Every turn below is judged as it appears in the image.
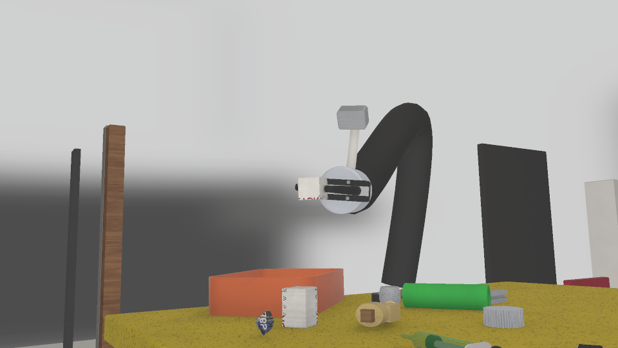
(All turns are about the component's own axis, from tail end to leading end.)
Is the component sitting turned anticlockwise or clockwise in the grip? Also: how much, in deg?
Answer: 6° anticlockwise
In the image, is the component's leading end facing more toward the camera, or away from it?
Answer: toward
